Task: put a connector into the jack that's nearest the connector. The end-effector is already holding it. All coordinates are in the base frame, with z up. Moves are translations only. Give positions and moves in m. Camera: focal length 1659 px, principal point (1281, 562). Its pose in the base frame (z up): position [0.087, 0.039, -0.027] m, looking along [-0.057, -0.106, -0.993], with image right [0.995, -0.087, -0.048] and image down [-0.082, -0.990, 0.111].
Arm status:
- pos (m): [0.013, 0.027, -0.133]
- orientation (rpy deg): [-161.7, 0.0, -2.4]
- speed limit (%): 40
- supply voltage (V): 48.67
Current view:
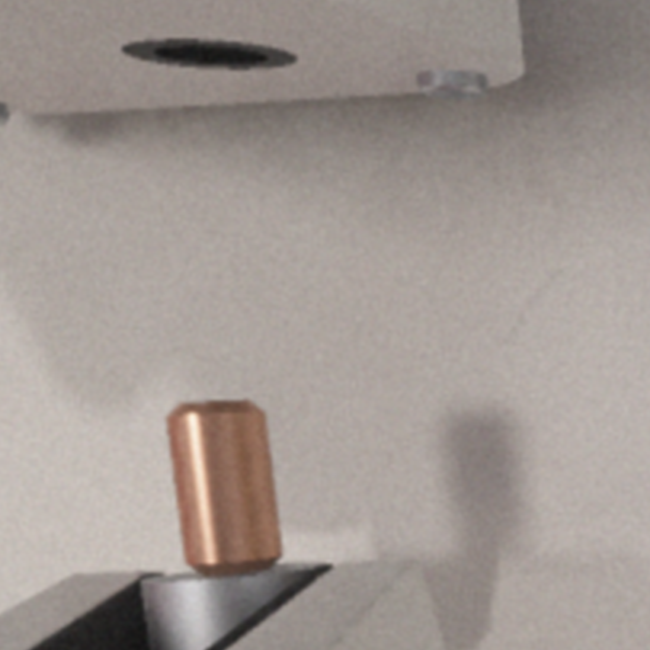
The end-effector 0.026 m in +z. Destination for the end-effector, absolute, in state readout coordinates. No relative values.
[0.013, 0.027, -0.107]
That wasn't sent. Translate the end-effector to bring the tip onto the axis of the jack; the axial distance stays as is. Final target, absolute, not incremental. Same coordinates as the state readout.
[0.015, 0.027, -0.134]
